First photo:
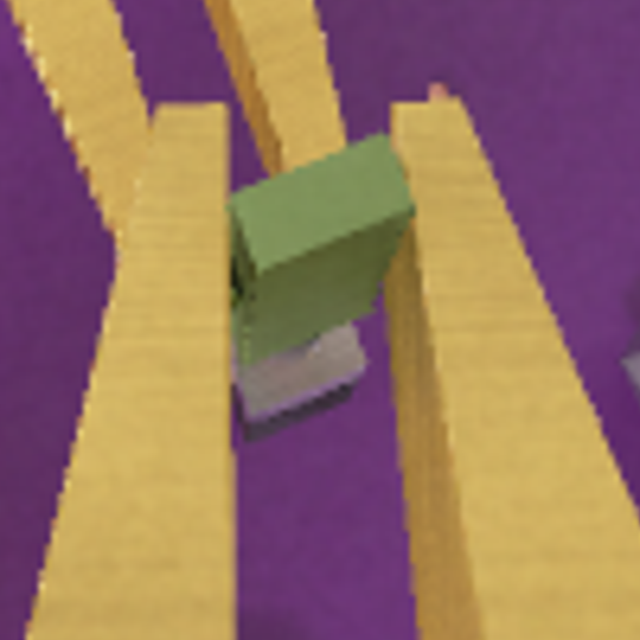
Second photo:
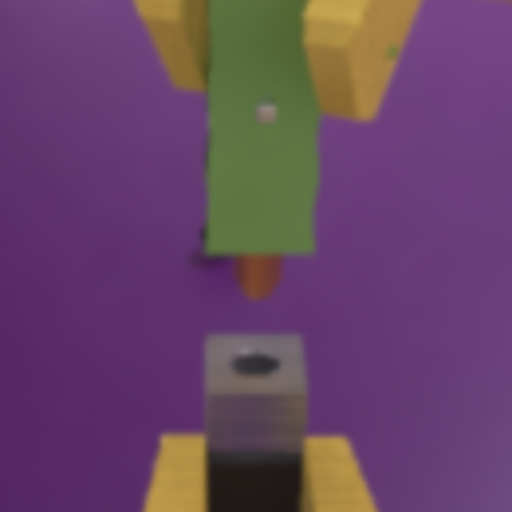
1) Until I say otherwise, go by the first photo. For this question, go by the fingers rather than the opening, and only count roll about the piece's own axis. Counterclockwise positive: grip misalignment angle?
+20°
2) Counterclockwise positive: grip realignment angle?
-20°
